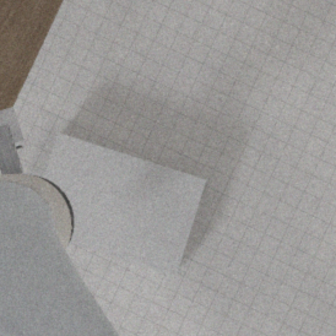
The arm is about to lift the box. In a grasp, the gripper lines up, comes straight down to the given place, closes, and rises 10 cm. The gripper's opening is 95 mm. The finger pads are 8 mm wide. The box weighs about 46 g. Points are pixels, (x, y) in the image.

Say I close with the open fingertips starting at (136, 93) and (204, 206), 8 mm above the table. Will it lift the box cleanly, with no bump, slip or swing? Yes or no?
No
